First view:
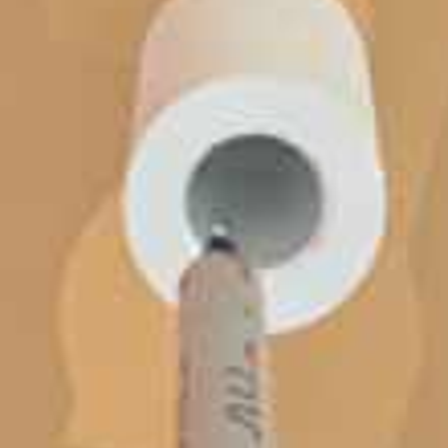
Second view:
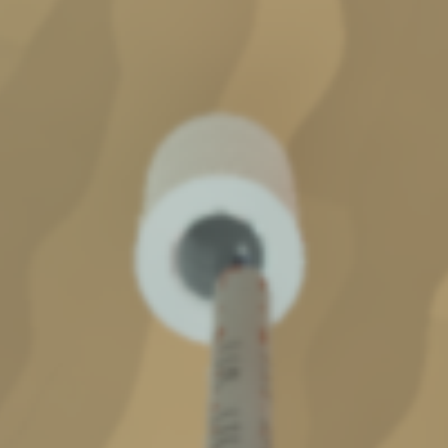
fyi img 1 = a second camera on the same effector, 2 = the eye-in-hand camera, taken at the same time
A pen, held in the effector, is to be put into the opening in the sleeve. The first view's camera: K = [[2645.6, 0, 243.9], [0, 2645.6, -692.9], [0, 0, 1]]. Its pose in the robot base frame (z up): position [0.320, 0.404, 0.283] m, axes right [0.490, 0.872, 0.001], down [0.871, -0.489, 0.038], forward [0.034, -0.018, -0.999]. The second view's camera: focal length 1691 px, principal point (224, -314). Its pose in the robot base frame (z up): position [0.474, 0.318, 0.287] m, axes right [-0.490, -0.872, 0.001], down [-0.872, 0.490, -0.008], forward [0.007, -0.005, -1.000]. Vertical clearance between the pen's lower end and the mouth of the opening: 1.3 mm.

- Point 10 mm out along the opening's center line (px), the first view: (254, 247)
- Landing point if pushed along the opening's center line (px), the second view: (243, 247)
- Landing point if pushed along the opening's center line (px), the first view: (218, 225)
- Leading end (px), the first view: (218, 230)
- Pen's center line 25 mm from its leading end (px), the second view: (241, 318)
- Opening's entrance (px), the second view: (219, 259)
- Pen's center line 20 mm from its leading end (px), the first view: (220, 311)

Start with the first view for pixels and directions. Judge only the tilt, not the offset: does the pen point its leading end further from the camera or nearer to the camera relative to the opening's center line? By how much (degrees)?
Further, 2°

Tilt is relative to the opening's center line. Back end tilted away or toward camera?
toward
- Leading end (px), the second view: (243, 250)

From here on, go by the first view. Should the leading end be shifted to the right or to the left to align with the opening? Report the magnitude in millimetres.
Right, 3 mm
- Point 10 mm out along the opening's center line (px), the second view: (219, 283)

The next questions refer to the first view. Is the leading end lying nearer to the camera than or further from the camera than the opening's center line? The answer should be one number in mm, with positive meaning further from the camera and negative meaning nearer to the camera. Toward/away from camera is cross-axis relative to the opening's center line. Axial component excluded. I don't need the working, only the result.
2

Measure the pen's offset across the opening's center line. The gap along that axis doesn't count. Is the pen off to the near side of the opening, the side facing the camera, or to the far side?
far
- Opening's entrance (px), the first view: (254, 205)

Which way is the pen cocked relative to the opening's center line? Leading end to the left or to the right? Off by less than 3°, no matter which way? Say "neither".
neither

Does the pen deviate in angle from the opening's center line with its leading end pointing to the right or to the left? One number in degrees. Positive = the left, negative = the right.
1

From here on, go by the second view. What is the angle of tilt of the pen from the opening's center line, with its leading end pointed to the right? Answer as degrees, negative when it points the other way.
1

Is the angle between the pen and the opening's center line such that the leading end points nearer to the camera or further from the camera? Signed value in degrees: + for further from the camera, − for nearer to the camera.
-2

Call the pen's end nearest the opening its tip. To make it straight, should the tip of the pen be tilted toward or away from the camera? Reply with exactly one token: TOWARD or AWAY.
AWAY
